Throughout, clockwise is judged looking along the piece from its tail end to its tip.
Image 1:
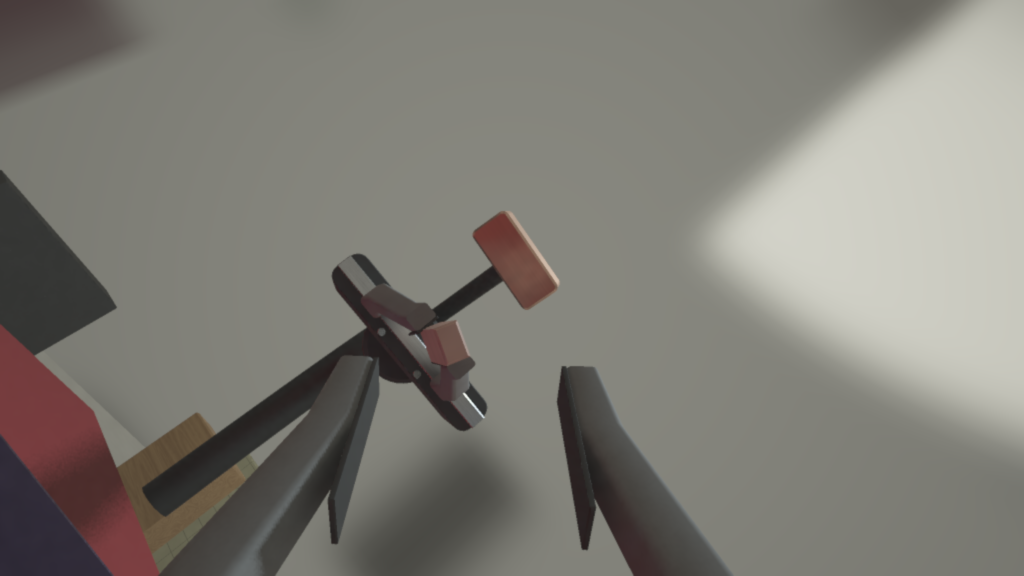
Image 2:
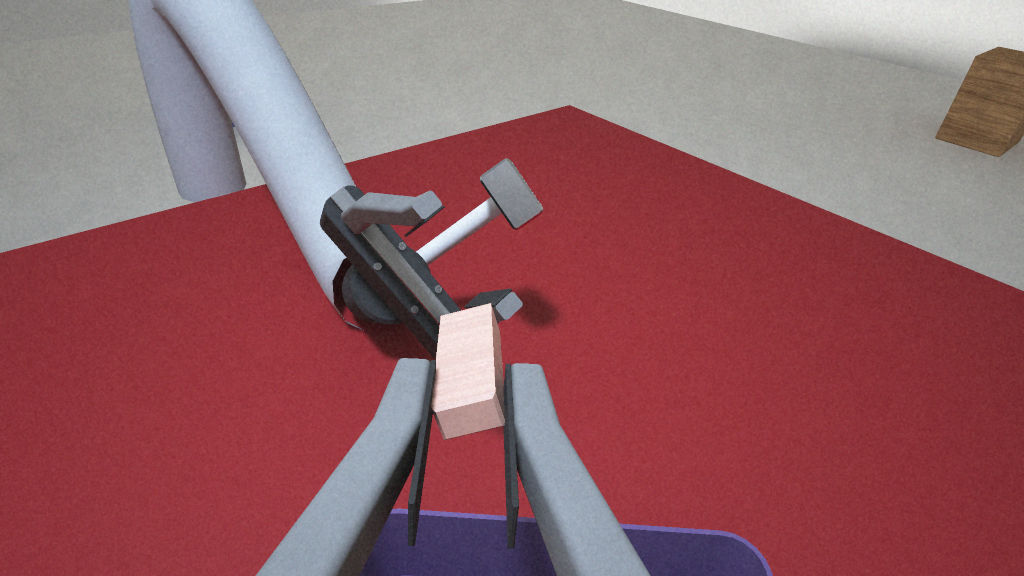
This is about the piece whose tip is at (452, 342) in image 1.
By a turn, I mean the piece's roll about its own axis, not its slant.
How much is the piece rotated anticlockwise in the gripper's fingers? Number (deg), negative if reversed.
18.8
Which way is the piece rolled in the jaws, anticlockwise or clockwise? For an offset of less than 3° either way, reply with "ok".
Anticlockwise
